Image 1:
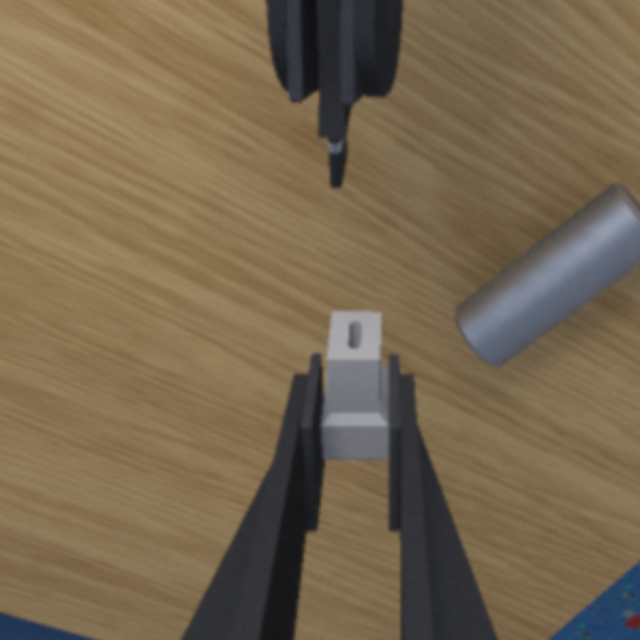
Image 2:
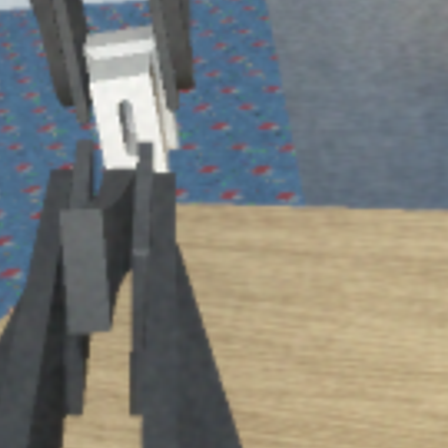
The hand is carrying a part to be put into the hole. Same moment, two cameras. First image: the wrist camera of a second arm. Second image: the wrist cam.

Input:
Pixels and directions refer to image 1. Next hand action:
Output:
Tilt the part's tail end 16° away from the camera, pivoting on its tip. Twist it 4° counterclockwise, as seen from its tail end. Shift the part 0.002 m right. Then guide it straight in.
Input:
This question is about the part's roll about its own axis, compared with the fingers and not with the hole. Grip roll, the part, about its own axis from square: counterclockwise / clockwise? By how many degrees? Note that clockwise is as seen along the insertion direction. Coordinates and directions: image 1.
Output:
5° counterclockwise
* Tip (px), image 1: (338, 171)
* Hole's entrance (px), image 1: (355, 334)
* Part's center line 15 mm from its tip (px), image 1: (336, 91)
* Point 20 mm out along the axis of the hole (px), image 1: (352, 237)
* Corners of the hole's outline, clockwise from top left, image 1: (349, 321), (362, 321), (360, 348), (347, 348)
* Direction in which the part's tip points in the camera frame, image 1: [-0.03, 0.60, 0.80]
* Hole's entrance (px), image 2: (128, 128)
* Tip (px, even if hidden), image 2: (133, 205)
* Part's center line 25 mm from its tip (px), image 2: (113, 233)
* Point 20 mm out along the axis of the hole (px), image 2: (123, 176)
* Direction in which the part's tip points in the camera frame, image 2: [0.06, -0.14, 0.99]
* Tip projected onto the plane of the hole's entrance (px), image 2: (140, 124)
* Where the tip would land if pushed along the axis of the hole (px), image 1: (344, 336)
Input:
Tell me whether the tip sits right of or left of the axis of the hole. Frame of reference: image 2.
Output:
Right
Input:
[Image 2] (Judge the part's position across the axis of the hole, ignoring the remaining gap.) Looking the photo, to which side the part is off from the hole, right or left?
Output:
Right
